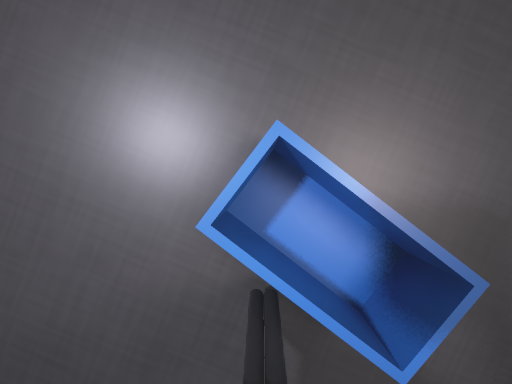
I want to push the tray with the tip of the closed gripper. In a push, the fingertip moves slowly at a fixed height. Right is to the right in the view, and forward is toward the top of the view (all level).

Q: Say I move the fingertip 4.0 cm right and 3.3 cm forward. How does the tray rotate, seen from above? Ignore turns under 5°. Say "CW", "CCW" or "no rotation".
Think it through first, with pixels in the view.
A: The push goes from (263, 306) to (347, 242).
In the view, it goes mostly right.
The center of mass is at (323, 238).
The push's line passes below the center of mass.
Pushing right, below the center of mass, turns it counterclockwise.
Answer: CCW

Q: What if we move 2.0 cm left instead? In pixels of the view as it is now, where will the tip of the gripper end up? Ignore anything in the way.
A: (222, 306)

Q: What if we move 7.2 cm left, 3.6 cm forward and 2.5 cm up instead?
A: (85, 246)

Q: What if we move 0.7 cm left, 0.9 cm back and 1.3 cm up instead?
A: (248, 340)

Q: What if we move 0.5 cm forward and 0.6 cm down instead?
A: (263, 291)

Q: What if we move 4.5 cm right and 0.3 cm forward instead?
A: (356, 301)

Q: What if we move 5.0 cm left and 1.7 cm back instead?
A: (164, 338)
